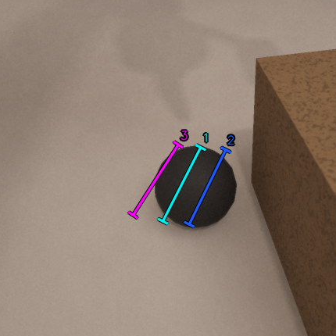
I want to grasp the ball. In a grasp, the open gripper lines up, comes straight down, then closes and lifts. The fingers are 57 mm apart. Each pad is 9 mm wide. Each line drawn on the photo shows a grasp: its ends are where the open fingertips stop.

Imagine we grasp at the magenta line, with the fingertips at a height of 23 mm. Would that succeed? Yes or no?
No
